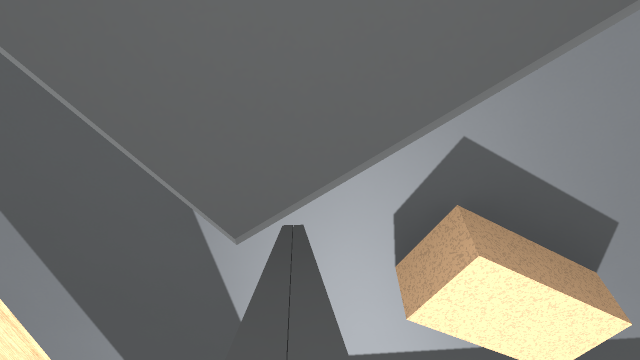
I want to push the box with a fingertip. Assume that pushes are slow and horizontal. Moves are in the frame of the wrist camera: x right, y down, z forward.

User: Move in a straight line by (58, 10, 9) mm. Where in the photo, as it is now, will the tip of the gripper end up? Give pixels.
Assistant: (498, 269)

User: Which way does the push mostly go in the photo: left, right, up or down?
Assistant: right

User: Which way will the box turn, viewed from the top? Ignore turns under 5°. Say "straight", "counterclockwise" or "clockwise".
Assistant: clockwise
